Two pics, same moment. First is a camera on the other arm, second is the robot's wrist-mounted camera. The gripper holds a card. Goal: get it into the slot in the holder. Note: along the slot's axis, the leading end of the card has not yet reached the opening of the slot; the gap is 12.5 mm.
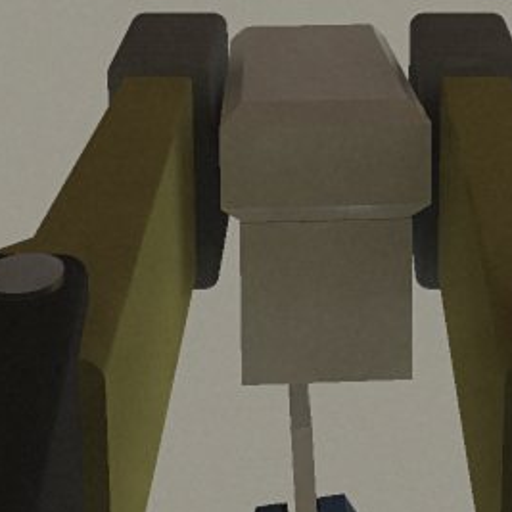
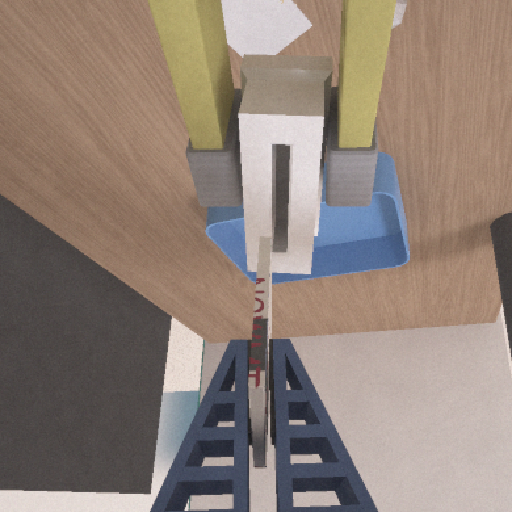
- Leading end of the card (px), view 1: (297, 377)
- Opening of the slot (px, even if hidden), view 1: (317, 298)
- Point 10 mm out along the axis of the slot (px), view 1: (318, 397)
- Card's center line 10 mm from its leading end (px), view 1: (303, 469)
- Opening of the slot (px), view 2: (279, 205)
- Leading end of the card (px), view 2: (266, 285)
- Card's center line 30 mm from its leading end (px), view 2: (258, 421)
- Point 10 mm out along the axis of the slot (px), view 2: (276, 238)
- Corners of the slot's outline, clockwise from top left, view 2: (271, 145), (290, 146), (286, 254), (271, 253)
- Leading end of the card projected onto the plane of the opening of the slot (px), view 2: (271, 244)
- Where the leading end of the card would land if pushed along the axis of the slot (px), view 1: (296, 262)
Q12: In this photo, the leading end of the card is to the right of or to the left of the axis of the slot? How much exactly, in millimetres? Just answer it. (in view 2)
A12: Left, 1 mm
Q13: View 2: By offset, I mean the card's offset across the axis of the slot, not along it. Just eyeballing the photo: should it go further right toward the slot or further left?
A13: It should go further right.
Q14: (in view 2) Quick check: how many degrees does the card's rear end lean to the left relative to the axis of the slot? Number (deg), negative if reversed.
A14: -2
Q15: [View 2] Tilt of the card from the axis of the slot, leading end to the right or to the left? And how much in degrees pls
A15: Left, 2°
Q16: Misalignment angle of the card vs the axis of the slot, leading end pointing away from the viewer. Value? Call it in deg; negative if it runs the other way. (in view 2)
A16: 2
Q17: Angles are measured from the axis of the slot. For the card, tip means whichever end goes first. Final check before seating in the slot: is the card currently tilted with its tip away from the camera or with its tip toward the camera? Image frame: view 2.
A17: It is tilted with its tip 2° away from the camera.
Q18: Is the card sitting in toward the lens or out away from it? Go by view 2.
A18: out
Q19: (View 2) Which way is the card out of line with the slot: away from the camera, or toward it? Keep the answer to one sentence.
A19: It is out of line away from the camera.
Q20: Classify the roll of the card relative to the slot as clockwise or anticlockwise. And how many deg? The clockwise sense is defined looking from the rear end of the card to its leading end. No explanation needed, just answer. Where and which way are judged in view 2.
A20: 0°
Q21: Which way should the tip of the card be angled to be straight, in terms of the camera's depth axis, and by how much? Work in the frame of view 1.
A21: Toward the camera, 2°
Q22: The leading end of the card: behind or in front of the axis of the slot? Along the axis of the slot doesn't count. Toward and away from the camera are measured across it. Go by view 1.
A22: Behind
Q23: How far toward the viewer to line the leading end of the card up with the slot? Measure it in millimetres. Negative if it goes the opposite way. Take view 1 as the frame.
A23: 10
